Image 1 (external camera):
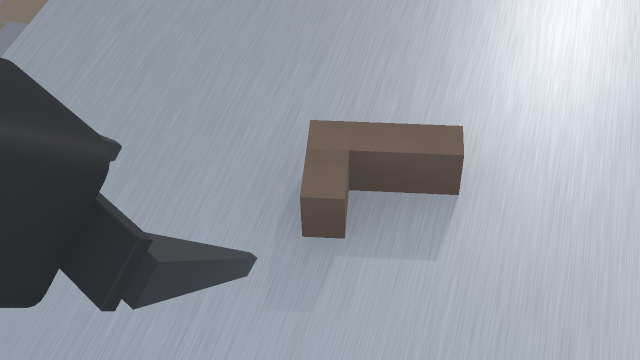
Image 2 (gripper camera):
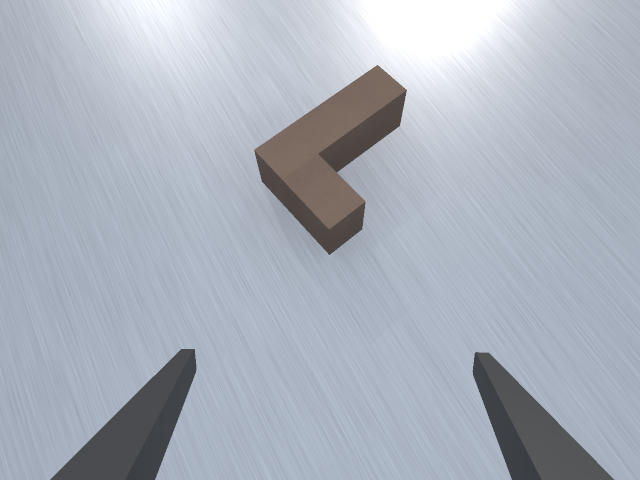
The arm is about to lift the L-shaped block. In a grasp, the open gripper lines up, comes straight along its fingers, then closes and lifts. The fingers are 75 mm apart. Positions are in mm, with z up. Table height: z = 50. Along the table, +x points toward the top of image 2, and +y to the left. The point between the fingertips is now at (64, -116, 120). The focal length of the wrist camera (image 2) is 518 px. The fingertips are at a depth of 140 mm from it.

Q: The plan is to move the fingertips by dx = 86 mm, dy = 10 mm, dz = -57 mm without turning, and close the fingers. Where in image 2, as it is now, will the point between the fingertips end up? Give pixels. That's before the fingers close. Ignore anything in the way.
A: (308, 189)

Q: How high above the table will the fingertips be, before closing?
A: 13 mm

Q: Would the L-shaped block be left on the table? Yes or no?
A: No

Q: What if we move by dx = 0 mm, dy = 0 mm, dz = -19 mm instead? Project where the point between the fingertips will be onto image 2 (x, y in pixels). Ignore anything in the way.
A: (333, 372)

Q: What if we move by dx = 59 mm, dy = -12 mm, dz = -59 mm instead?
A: (361, 246)

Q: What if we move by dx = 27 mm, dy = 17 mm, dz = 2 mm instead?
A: (271, 266)

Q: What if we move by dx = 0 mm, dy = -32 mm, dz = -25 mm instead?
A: (436, 375)

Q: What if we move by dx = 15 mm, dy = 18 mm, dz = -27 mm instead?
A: (277, 329)

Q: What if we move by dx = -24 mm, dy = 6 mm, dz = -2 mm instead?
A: (309, 454)

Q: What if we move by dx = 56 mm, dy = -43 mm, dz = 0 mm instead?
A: (469, 178)
